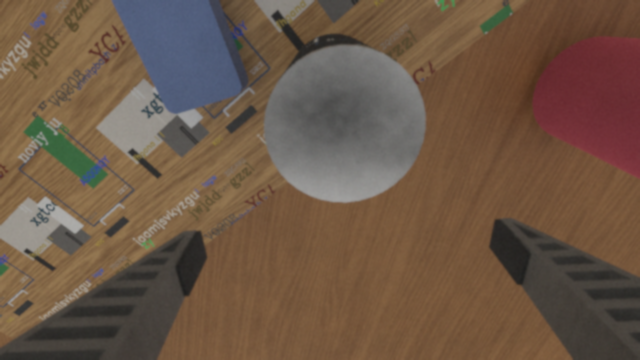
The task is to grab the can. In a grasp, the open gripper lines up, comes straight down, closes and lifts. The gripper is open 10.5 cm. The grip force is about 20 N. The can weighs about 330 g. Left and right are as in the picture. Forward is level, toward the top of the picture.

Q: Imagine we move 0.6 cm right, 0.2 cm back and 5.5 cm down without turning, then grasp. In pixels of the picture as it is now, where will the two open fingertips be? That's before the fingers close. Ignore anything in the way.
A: [249, 182] and [452, 174]

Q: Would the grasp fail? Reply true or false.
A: true
